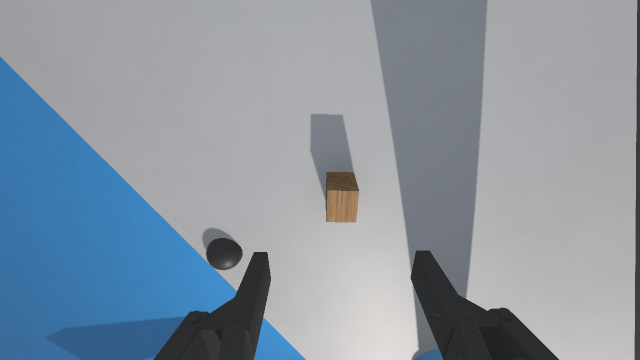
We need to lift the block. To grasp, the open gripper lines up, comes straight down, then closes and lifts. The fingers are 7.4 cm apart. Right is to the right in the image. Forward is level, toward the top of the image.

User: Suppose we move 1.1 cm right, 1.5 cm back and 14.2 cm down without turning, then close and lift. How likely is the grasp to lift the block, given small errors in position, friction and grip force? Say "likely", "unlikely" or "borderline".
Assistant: borderline
